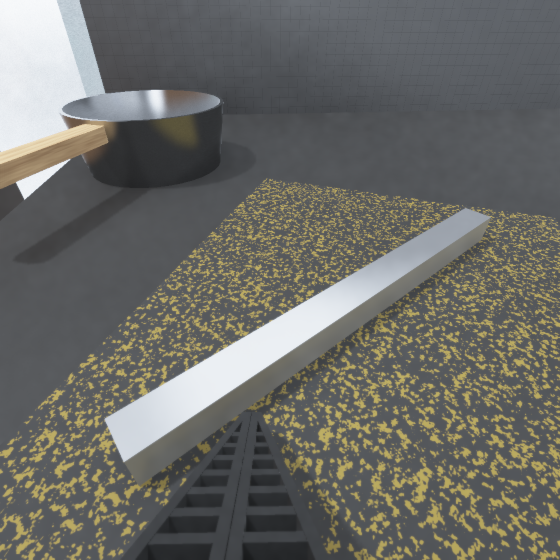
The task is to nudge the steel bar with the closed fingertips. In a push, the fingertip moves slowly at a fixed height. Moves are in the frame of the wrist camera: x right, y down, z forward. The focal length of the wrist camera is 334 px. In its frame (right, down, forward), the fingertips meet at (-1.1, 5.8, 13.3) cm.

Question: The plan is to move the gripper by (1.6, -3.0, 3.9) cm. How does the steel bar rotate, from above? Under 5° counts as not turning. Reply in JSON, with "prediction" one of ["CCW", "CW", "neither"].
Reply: {"prediction": "CW"}

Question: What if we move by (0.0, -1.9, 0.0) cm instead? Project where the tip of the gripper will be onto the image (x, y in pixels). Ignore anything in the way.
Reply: (251, 378)

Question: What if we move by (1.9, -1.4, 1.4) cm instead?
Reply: (297, 380)
